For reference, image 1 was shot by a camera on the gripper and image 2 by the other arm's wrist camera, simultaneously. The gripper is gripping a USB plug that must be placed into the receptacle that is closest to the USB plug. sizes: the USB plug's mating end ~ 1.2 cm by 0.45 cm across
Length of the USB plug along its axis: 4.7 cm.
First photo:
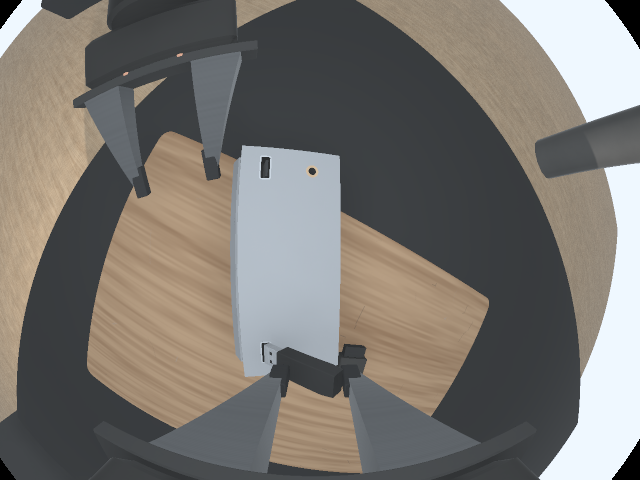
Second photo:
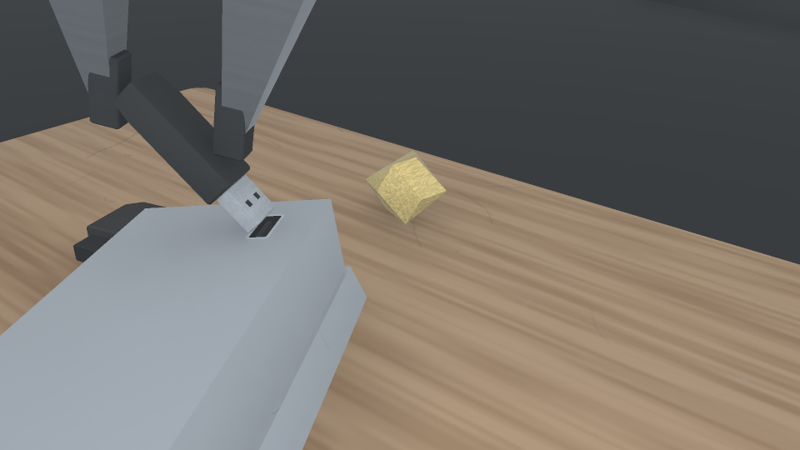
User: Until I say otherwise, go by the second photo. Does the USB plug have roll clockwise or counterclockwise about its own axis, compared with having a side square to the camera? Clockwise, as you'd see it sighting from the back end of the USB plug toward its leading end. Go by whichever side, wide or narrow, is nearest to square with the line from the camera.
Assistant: clockwise
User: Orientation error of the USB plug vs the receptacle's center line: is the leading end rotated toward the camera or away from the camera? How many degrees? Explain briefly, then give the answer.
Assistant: If it were straight, the USB plug would be seen about 67° from end-on
It's seen about 87° from end-on
Its back end leans 87 - 67 = 20° away from the camera, so its leading end points toward the camera
Answer: toward, 20°
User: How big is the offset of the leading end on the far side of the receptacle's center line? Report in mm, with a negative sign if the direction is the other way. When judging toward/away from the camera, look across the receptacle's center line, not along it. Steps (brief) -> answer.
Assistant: The second photo: leading end at (262, 219), receptacle at (265, 226)
The first photo: leading end at (266, 352), receptacle at (266, 352)
Let g be the gap along the axis, d the offset away from the second photo's camera, and s the offset to the right in the second photo
s ≈ -0.4 mm
In the second photo it looks 1.9 mm out along the axis: 0.91 g + 0.41 d = 1.9
In the first photo it looks 0.3 mm out along the axis: 0.45 g + 0.87 d + 0.2 s = 0.3
Solving: g = 2.5 mm, d = -0.8 mm
Answer: -0.8
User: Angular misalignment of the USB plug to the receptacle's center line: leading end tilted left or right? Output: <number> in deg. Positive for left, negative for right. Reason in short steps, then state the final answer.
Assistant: Leading end at (262, 219)
30 mm back along its center line: (182, 135)
If it were straight, that would be at (235, 112)
The difference has a component of 59.0 px left
At about 4.04 px/mm, that's 59.0 / 4.04 = 14.6 mm
Its back end leans asin(14.6 / 30) = 29° that way, so its leading end points right
Answer: -29
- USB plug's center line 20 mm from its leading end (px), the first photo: (293, 365)
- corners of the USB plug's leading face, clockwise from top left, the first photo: (263, 344), (269, 342), (269, 360), (264, 363)
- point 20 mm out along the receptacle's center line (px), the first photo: (272, 368)
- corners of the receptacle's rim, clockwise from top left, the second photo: (265, 216), (282, 215), (266, 237), (248, 237)
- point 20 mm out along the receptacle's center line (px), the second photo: (248, 157)
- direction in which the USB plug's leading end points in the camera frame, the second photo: [0.66, 0.73, 0.18]
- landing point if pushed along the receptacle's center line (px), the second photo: (264, 227)
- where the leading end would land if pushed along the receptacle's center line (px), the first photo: (266, 351)
